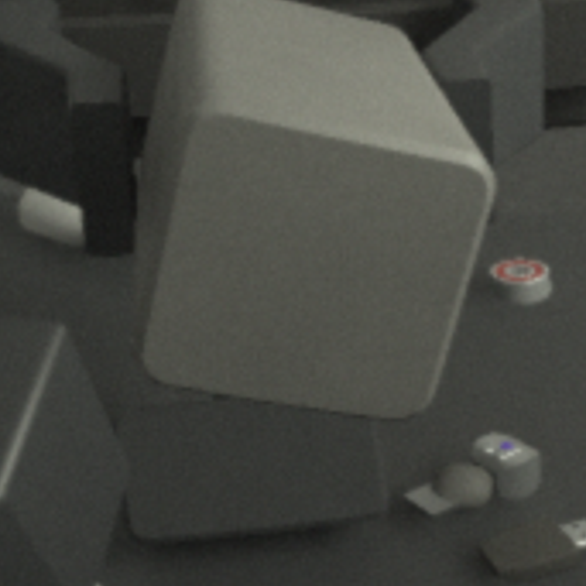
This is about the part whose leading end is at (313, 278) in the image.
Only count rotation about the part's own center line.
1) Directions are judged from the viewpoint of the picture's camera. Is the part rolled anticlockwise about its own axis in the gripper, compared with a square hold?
no
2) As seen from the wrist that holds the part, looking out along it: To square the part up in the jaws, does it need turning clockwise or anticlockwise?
clockwise
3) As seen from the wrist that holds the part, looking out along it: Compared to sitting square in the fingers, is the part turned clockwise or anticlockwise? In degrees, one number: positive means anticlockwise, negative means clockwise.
17
